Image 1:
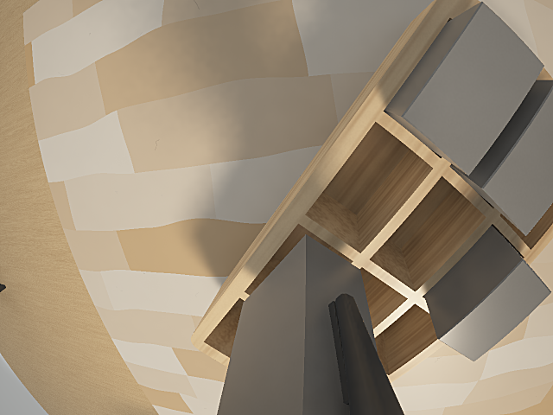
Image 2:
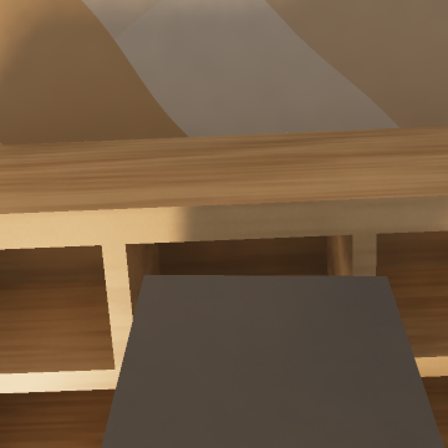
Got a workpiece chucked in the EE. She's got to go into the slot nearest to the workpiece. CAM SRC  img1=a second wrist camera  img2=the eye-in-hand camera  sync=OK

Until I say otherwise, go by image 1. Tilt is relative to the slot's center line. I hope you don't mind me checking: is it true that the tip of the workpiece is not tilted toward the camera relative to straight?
No

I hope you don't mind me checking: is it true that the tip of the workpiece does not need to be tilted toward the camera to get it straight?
Yes

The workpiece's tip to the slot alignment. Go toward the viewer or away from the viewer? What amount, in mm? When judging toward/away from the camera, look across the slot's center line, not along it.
away, 3.7 mm

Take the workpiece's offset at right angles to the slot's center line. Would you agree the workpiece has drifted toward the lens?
Yes

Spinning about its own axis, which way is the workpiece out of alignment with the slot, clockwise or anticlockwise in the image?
It's out clockwise.

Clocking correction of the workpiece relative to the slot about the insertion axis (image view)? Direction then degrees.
CCW 3 deg

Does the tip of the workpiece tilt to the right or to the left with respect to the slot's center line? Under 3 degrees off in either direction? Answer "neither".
left
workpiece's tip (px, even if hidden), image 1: [299, 286]
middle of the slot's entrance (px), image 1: [295, 278]
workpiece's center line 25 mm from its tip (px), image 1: [297, 331]
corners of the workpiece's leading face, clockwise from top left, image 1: [306, 235], [358, 268], [293, 326], [244, 301]
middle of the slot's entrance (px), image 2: [241, 303]
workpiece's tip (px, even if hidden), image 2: [264, 333]
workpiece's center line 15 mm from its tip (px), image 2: [266, 390]
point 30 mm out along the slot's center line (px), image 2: [242, 391]
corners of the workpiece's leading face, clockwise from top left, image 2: [147, 275], [383, 276], [372, 387], [154, 385]
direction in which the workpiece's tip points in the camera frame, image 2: [0.01, -0.41, 0.91]
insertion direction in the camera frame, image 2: [0.00, -0.27, 0.96]
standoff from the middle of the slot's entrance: 10.8 mm
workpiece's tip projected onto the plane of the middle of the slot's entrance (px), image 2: [262, 306]
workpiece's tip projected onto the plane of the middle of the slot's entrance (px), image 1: [302, 273]
